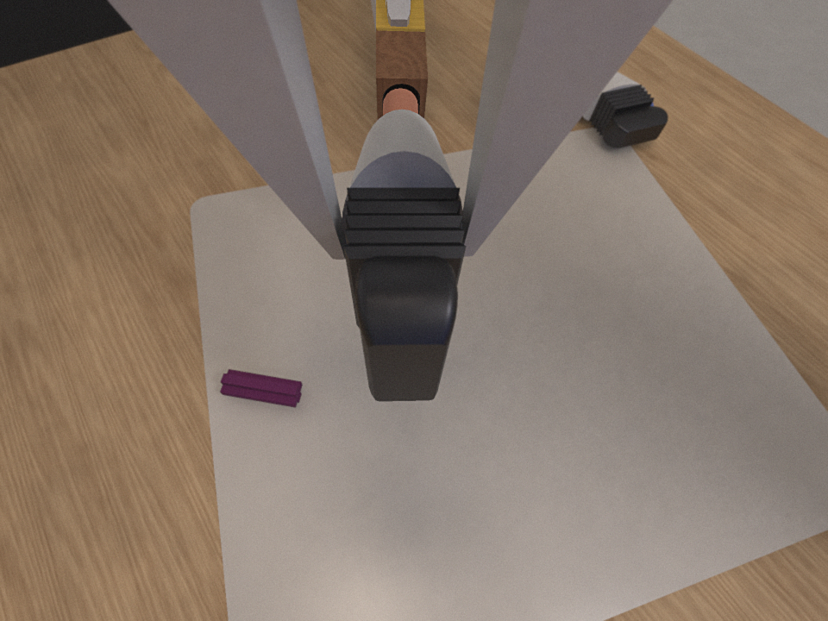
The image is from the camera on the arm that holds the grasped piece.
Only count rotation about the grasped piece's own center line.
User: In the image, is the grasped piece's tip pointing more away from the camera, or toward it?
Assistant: Away
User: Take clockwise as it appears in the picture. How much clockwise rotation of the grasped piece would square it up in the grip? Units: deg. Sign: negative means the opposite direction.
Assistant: -2
